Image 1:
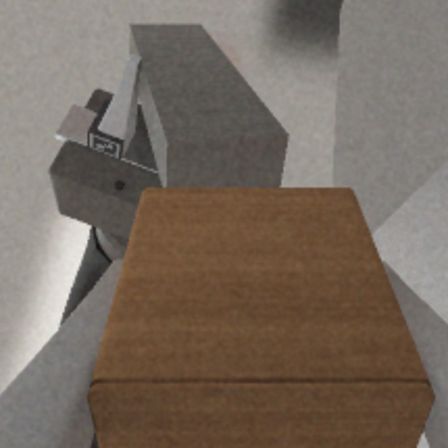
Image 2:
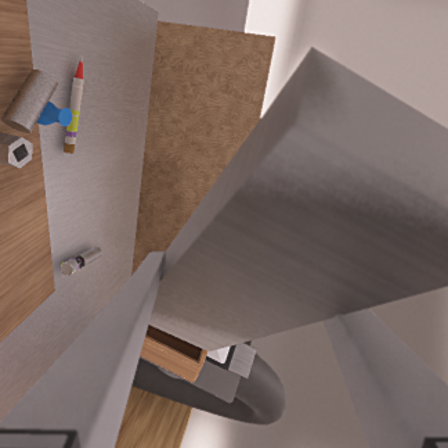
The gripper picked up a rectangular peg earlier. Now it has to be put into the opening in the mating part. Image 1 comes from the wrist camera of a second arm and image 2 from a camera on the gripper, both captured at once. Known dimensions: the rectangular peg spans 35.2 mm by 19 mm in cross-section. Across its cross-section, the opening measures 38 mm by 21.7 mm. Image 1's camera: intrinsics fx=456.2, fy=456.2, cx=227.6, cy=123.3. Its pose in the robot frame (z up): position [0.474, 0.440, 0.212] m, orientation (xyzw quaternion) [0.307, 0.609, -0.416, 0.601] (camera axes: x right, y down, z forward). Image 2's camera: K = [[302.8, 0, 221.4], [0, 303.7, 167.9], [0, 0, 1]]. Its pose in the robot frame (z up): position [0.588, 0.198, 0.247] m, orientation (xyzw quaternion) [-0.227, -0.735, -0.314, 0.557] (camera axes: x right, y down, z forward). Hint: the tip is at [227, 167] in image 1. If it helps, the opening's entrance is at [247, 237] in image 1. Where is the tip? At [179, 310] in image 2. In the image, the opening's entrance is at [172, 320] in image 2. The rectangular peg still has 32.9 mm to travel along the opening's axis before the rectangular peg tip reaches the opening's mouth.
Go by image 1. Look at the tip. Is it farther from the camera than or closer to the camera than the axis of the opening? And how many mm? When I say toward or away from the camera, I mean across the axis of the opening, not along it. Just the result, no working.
4 mm farther

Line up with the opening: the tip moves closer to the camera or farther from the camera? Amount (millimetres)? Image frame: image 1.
4 mm closer

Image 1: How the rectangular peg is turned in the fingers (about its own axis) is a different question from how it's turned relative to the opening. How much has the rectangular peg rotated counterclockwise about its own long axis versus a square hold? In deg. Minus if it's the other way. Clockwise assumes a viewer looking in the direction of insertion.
-17

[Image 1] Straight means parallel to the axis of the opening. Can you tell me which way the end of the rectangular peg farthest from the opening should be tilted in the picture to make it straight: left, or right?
Right

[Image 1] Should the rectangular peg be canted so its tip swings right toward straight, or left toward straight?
Left

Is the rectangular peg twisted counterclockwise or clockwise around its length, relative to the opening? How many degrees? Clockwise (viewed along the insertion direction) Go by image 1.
5° counterclockwise
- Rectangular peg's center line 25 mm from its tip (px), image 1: [207, 126]
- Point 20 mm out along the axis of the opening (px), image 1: [244, 183]
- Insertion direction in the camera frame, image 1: [0.00, 0.48, -0.88]
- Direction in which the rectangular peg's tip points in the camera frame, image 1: [0.27, 0.46, -0.84]
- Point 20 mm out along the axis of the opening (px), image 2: [173, 307]
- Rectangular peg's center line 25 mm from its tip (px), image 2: [198, 296]
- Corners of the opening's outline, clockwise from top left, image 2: [150, 285], [215, 315], [197, 360], [128, 325]
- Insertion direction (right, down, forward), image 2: [-0.14, 0.67, 0.73]
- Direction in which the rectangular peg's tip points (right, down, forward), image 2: [-0.38, 0.55, 0.74]
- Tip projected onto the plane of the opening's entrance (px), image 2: [176, 331]
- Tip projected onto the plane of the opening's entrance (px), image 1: [227, 250]

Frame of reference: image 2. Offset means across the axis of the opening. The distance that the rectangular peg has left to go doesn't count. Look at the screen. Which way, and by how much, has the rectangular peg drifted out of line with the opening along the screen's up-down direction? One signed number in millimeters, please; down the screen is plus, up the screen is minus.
+5 mm

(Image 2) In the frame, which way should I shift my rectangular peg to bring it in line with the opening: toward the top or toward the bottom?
top
